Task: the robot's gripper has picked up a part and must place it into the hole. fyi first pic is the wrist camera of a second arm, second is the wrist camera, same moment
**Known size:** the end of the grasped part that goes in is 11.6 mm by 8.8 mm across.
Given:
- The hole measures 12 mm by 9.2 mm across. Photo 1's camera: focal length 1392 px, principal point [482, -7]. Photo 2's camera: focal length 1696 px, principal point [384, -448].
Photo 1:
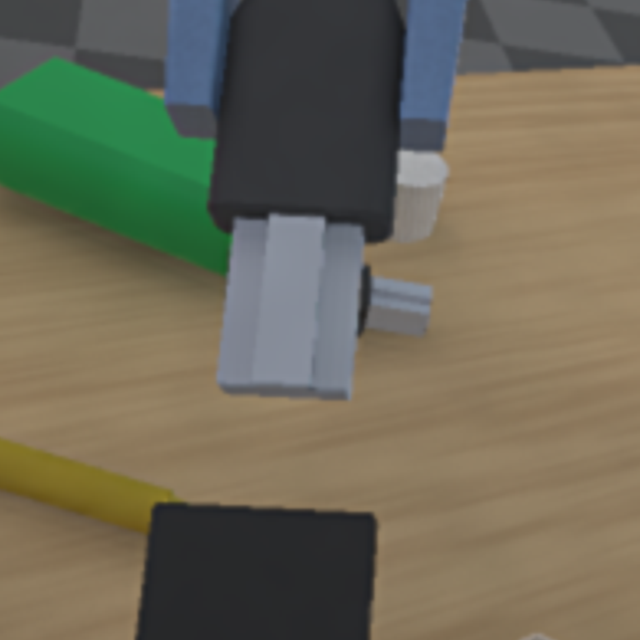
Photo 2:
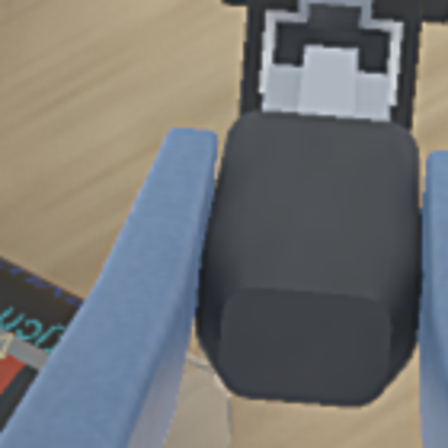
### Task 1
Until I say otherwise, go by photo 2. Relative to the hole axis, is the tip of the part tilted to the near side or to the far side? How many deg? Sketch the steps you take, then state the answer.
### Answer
If it were straight, the part would be seen about 25° from end-on
It's seen about 25° from end-on
Its back end leans 25 - 25 = 0°
=> 0°
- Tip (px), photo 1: [285, 393]
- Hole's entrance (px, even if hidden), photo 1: [273, 511]
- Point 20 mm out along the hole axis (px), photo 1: [296, 280]
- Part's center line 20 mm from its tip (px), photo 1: [306, 176]
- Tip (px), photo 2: [326, 100]
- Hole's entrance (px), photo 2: [330, 57]
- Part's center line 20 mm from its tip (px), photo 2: [317, 206]
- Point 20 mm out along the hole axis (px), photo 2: [322, 151]
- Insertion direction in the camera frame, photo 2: [0.01, -0.13, 0.99]
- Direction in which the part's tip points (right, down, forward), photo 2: [0.01, -0.13, 0.99]
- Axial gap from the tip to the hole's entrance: 9.9 mm
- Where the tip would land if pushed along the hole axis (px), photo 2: [330, 57]
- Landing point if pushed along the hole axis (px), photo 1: [273, 511]
